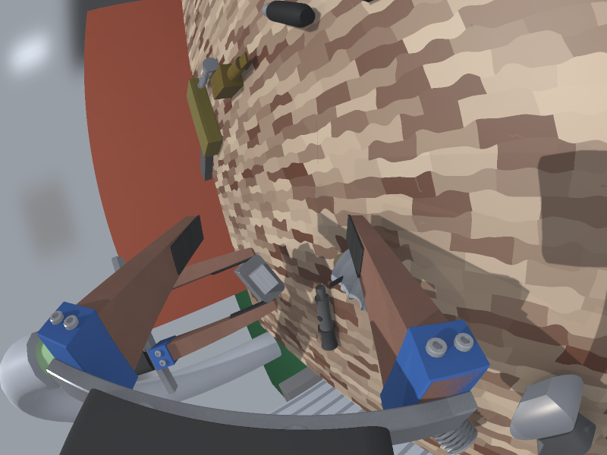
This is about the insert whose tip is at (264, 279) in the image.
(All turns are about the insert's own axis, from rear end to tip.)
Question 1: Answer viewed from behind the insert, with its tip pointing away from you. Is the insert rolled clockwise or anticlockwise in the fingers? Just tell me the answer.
clockwise

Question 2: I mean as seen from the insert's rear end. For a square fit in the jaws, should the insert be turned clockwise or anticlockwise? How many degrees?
17° anticlockwise

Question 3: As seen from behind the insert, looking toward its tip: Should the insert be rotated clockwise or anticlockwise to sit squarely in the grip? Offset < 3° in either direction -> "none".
anticlockwise

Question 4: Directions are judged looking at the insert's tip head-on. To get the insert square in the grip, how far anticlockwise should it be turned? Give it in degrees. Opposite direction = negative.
-17
